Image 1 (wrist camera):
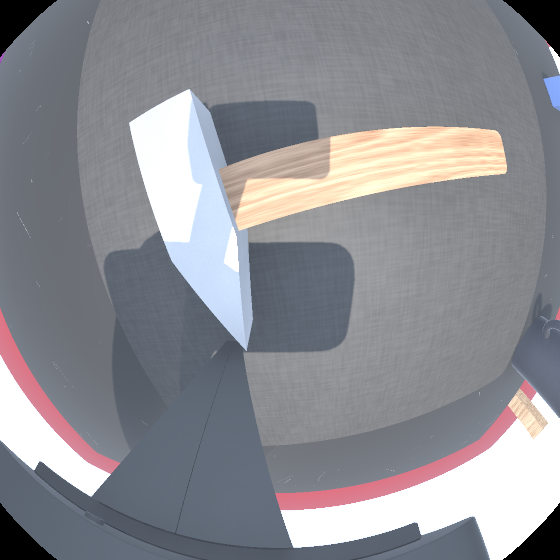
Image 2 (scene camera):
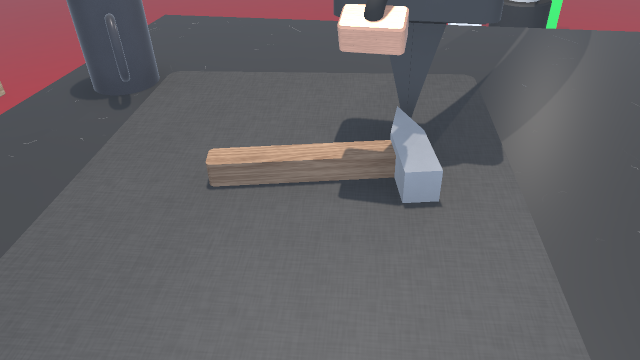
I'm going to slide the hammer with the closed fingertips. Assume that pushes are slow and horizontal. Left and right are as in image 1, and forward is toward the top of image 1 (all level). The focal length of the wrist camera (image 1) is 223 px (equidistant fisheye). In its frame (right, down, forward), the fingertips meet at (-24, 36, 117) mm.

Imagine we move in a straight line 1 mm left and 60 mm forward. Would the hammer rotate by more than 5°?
Yes.
